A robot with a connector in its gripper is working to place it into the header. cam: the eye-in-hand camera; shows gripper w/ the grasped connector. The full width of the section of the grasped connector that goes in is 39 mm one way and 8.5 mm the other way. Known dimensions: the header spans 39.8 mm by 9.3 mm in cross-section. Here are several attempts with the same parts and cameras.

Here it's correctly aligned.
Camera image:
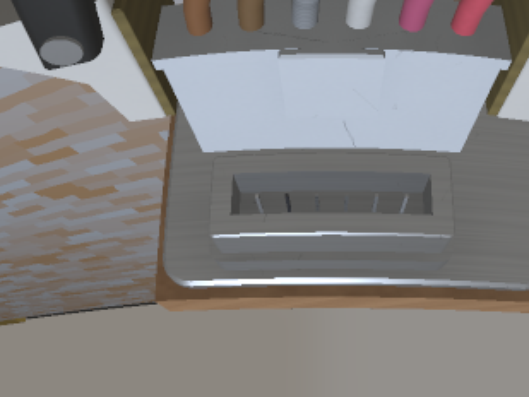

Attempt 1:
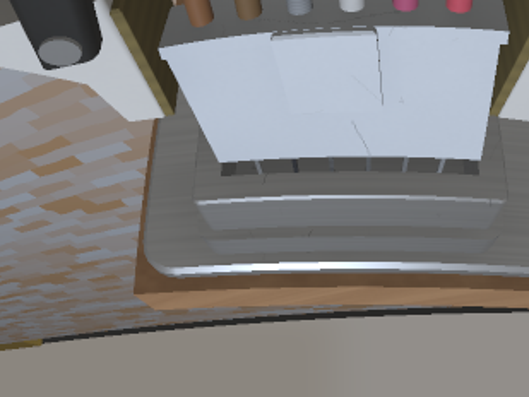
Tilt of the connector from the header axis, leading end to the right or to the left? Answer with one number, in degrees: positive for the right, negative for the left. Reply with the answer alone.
5
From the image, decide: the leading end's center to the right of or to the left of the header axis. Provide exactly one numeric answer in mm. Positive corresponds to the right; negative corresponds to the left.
-0.2
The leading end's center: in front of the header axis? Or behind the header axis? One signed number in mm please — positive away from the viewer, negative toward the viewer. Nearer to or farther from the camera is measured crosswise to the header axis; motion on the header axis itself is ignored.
0.1
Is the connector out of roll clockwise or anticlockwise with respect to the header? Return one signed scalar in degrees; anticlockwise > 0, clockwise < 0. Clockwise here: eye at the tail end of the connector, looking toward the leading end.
-3
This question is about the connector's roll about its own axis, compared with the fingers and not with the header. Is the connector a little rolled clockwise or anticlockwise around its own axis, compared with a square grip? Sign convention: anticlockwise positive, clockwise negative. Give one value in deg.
-4
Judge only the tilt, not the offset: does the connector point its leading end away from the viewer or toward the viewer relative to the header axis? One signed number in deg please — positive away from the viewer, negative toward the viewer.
-8
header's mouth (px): [349, 146]
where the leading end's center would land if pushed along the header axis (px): [348, 145]

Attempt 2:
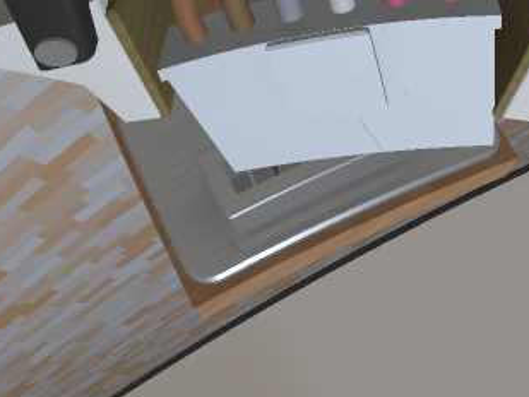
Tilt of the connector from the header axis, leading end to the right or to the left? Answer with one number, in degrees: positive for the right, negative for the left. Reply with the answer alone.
13
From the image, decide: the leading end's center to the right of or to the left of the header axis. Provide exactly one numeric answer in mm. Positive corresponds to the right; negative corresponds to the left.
9.0
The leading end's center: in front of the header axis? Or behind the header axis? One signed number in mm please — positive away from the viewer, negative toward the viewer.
-19.1
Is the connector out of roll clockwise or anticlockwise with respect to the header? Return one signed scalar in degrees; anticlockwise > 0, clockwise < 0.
-27
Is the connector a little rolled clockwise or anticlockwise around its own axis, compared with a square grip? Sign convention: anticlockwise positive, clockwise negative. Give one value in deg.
-1
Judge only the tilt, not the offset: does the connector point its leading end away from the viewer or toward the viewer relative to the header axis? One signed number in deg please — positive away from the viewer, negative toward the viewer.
-9
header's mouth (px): [309, 140]
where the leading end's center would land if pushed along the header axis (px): [351, 217]

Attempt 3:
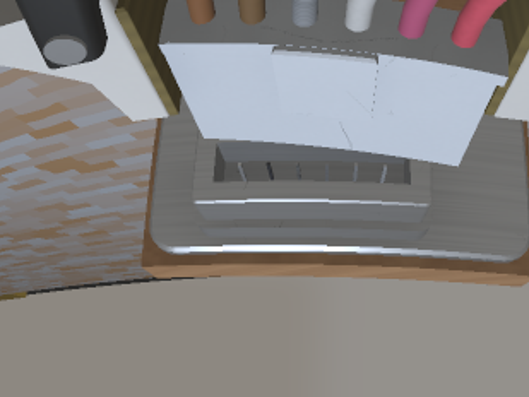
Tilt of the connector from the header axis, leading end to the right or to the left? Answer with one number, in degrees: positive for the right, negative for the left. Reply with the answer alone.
1
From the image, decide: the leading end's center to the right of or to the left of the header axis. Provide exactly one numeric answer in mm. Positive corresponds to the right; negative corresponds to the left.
3.9
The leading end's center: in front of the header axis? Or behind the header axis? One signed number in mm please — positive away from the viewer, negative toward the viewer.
-6.5
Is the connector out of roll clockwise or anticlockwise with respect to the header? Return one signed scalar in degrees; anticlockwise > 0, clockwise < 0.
-7
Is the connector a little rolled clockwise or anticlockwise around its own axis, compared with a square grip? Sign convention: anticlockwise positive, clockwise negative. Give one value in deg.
-8
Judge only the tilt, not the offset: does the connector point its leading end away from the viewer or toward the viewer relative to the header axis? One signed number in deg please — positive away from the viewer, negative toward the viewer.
-2
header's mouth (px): [311, 160]
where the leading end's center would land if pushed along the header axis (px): [332, 188]
